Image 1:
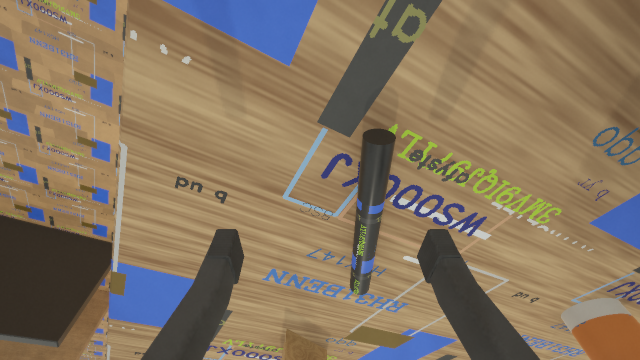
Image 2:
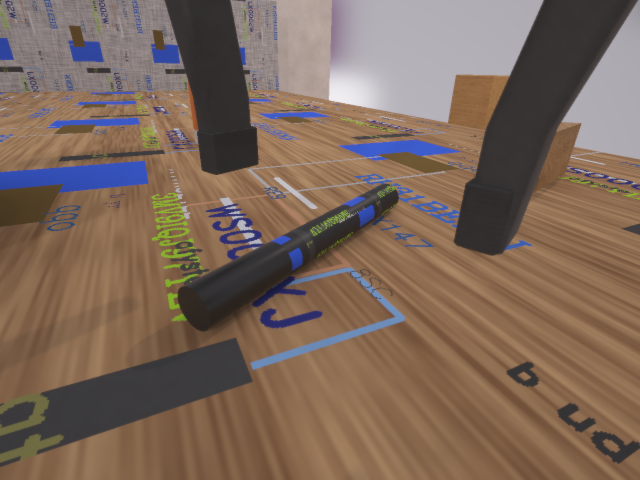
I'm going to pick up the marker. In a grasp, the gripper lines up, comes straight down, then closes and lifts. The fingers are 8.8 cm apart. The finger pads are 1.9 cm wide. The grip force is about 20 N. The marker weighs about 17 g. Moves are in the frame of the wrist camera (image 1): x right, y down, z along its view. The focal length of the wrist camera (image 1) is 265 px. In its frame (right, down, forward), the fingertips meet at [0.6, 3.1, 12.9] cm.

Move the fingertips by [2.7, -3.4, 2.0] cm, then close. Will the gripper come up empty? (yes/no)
no

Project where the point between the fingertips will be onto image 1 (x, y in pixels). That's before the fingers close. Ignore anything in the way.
[379, 175]

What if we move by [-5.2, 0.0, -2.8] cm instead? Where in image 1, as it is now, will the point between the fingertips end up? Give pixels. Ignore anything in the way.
[200, 261]

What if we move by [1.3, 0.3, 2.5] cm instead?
[352, 238]

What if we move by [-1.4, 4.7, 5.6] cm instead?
[309, 290]

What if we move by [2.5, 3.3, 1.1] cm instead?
[377, 300]

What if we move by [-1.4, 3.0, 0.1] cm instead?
[303, 303]
